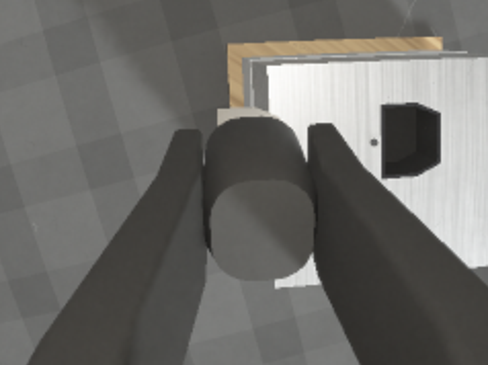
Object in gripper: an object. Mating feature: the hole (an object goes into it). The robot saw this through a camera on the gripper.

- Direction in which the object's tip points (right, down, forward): [0.04, -0.30, 0.95]
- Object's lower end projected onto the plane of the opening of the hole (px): (248, 138)

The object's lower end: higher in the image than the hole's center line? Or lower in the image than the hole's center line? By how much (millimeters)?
Higher, 0.4 mm
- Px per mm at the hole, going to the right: 3.6
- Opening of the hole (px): (411, 140)

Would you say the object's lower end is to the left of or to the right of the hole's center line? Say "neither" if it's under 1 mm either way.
Left

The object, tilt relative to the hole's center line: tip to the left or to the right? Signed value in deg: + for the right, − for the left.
2

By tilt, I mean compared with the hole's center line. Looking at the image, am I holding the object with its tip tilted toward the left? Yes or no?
No

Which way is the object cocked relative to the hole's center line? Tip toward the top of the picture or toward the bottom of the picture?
Up
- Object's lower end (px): (249, 141)
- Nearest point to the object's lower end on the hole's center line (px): (416, 142)
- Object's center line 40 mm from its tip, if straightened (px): (268, 177)
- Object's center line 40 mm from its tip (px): (260, 214)
